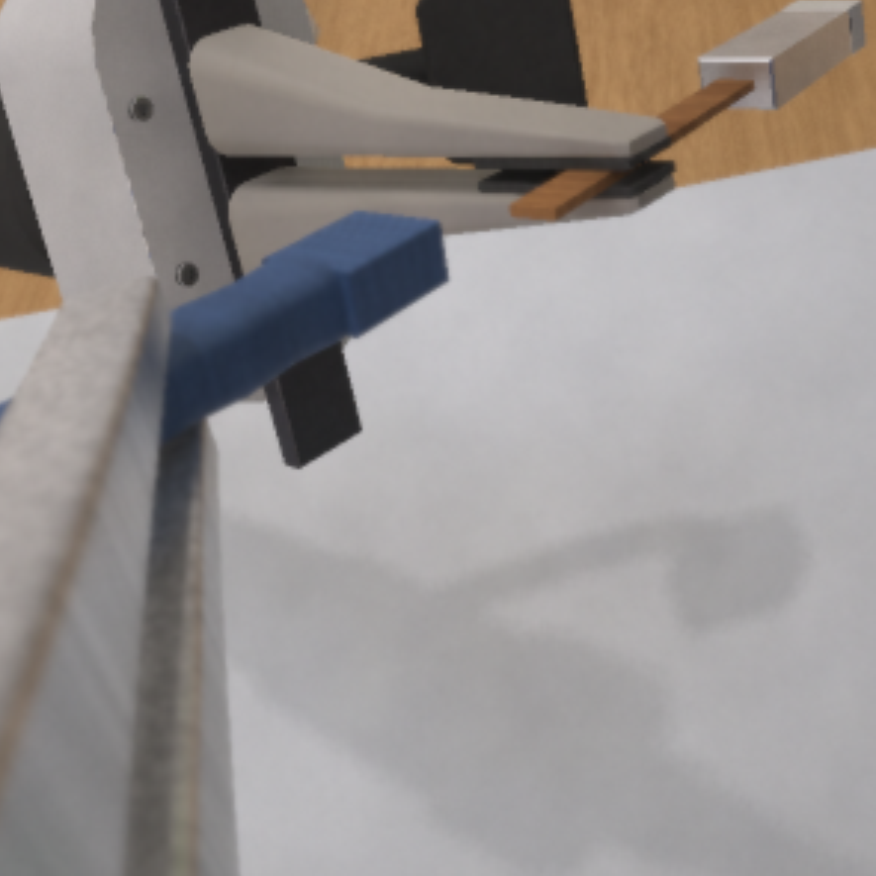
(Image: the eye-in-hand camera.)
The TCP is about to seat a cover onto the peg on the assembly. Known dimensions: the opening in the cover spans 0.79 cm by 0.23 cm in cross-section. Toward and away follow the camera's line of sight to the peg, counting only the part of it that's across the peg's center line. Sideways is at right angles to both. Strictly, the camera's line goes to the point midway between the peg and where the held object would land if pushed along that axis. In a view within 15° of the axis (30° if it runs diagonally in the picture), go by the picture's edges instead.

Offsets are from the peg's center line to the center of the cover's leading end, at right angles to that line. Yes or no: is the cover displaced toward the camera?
Yes
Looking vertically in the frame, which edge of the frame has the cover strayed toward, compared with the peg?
The top edge
